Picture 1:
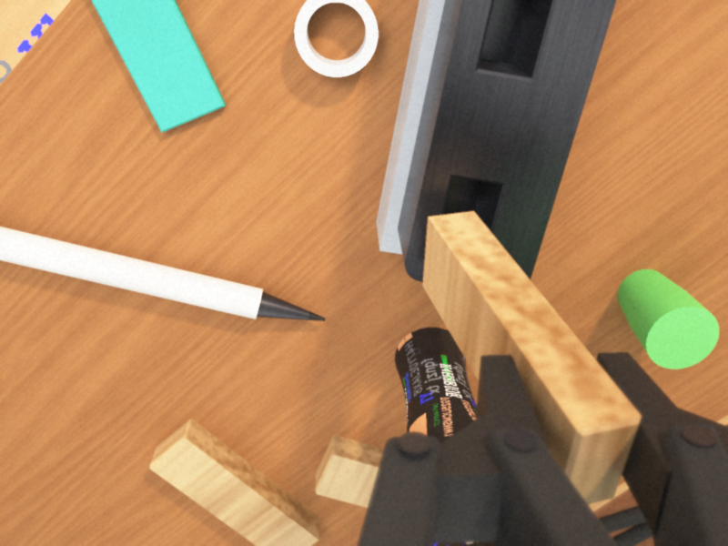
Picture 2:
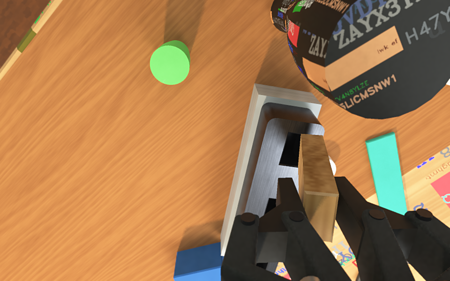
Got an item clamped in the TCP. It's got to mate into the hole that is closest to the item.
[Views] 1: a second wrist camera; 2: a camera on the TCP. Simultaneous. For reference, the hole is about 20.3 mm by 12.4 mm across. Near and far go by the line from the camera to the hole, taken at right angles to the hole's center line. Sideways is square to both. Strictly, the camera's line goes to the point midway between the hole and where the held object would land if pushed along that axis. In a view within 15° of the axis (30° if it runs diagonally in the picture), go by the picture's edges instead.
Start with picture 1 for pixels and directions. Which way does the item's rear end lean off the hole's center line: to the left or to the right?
right
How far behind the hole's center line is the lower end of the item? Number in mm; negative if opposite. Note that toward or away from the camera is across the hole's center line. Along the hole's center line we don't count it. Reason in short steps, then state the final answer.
Picture 1: tip at (446, 247), hole at (468, 221)
Picture 2: tip at (310, 150), hole at (294, 150)
Let g be the gap along the axis, d the offset away from picture 1's camera, and s the offset to the right in picture 1
s ≈ -7.1 mm
In picture 1 it looks 3.6 mm out along the axis: 0.4 g + 0.92 d + 0.05 s = 3.6
In picture 2 it looks 3.4 mm out along the axis: 0.53 g - 0.85 d - 0.05 s = 3.4
Solving: g = 7.4 mm, d = 1.1 mm
Answer: 1.1
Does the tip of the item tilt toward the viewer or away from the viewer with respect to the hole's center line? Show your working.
Tip at (446, 247)
50 mm back along its center line: (546, 392)
If it were straight, that would be at (486, 364)
The difference has a component of 53.3 px away from the viewer
At about 4.69 px/mm, that's 53.3 / 4.69 = 11.4 mm
Its rear end leans asin(11.4 / 50) = 13° that way, so its tip points toward the viewer
Answer: toward
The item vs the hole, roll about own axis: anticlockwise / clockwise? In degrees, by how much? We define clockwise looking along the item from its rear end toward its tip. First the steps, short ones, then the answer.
Across its tip, its midline runs from (427, 250) to (465, 245)
Matched to the hole, that would run from (427, 247) to (464, 248)
So it's rolled about 10° anticlockwise
Answer: 10 deg anticlockwise
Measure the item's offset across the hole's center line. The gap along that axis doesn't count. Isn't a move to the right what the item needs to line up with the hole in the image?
Yes
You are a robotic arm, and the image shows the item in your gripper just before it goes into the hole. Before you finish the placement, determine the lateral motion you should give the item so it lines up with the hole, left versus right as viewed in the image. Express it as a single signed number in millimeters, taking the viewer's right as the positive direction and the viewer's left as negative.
+7.1 mm
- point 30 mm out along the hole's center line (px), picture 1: (492, 274)
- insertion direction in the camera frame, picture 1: [-0.03, -0.43, 0.90]
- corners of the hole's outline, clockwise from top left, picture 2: (289, 133), (310, 136), (300, 167), (279, 164)
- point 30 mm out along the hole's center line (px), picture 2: (308, 180)
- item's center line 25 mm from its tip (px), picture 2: (312, 169)
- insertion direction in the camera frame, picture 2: [-0.03, -0.46, 0.89]
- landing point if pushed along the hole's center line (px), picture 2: (306, 144)
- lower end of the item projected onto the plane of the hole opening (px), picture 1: (442, 235)
